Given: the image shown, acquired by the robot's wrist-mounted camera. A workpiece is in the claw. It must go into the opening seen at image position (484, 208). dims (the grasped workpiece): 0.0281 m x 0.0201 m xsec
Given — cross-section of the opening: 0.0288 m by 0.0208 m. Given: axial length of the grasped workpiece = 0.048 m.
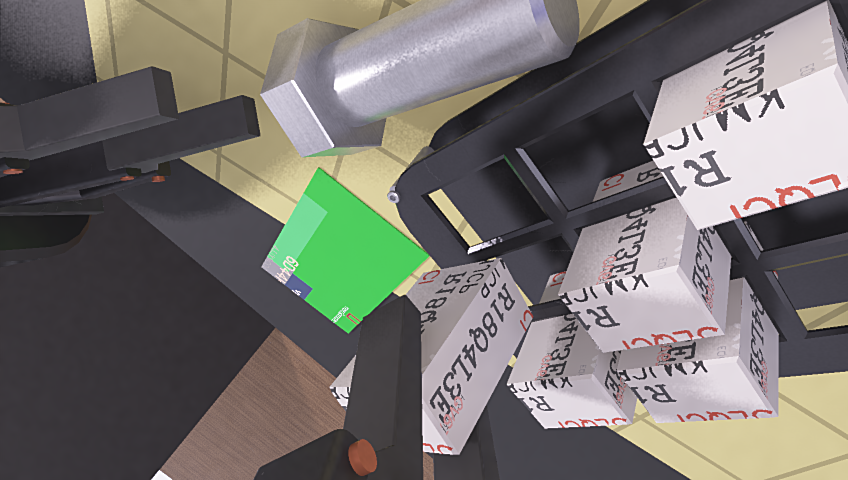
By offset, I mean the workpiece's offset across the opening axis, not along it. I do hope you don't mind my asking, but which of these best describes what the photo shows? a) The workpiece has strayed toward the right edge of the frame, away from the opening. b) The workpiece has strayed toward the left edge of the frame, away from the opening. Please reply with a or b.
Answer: a

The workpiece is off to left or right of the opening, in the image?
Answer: Right

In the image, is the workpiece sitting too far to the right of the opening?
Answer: Yes

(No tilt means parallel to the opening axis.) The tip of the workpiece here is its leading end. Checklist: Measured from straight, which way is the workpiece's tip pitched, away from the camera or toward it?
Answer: The tip is pitched 3° away from the camera.

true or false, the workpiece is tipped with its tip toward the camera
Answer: false

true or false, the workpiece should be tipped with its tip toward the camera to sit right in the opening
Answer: true

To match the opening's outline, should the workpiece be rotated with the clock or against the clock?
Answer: against

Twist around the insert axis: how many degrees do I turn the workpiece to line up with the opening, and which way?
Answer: 7°, counterclockwise

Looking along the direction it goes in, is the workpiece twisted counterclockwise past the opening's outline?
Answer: No.

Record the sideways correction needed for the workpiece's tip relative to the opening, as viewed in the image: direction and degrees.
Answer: Left, 5°

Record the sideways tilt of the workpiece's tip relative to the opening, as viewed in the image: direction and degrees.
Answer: Right, 5°

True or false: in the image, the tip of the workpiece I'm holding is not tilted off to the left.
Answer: True

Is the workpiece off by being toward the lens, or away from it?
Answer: Away from the lens, 20 mm.

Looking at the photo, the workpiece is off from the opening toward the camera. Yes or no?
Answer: No

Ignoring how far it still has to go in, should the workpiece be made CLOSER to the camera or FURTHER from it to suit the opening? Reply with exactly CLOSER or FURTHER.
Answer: CLOSER
